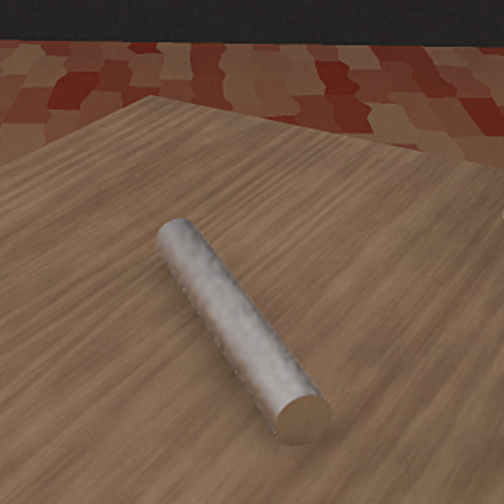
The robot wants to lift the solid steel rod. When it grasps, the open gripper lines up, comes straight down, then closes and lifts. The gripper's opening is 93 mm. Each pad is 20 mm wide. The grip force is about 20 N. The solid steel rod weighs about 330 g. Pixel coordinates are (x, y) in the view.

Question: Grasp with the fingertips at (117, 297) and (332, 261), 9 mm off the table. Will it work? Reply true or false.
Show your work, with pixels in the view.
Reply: Way in: clear.
The fingers overlap it by 11 mm from their tips.
Width at the pads: 21 mm
Once gripped, the pads press on it head-on.
Weight: about 330 g
Center of mass: (231, 316), 30 mm horizontally from the middle of where it's gripped
The pads can hold that.
Answer: true
